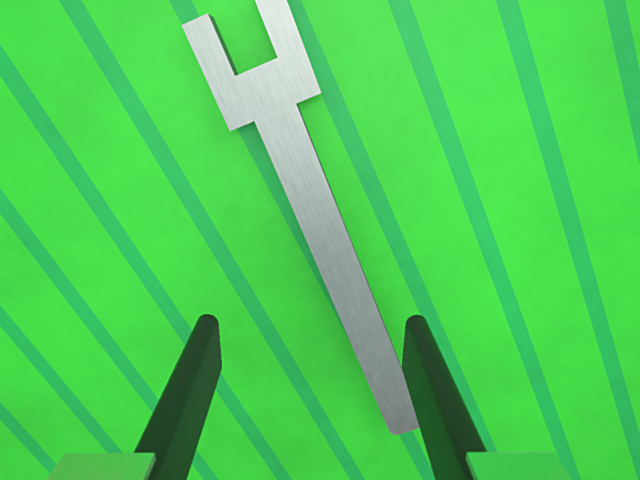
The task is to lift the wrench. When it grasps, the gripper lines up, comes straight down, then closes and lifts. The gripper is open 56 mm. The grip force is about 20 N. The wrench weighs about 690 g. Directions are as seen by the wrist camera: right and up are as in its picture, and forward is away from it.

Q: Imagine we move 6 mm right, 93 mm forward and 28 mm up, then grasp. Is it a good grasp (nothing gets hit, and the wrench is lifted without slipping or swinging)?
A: No
